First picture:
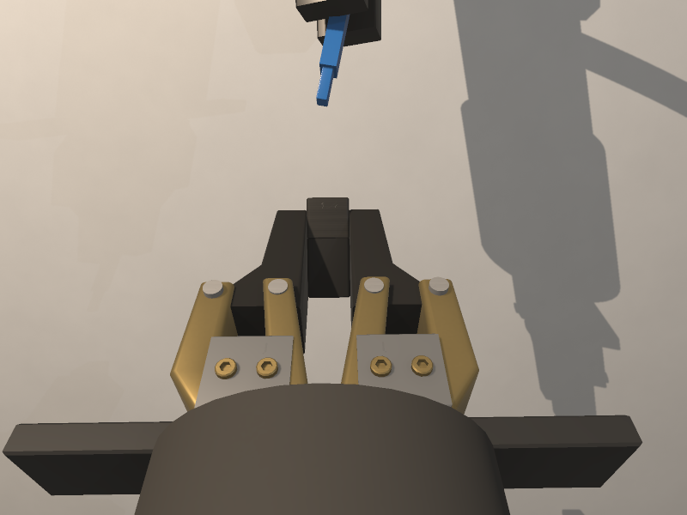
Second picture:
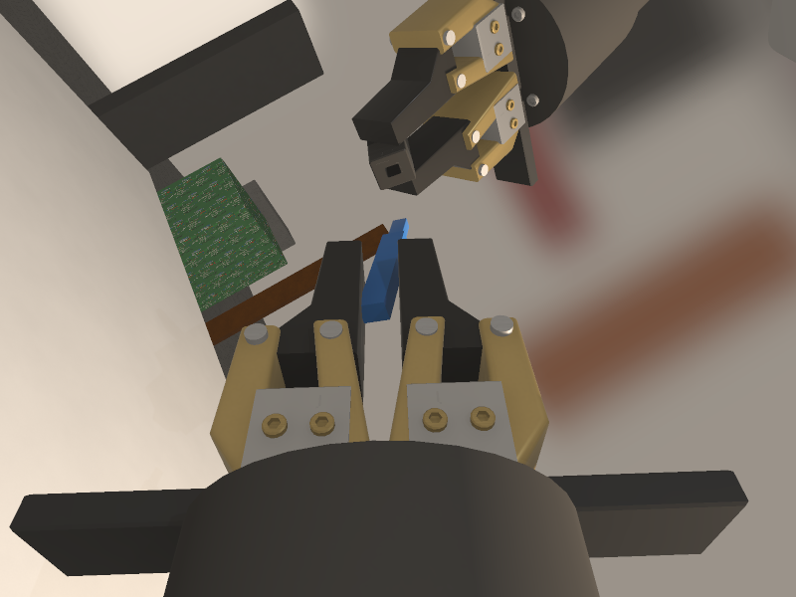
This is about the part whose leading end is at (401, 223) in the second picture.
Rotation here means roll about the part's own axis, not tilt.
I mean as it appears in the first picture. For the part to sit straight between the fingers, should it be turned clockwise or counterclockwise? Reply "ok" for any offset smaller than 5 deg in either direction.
counterclockwise
